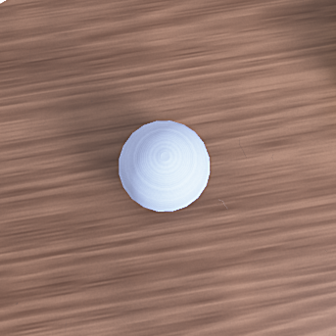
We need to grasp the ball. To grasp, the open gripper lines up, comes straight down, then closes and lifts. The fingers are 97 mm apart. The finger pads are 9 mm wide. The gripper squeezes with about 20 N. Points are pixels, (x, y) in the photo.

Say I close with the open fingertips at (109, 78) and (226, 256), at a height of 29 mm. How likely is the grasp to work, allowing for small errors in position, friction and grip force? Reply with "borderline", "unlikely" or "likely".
borderline
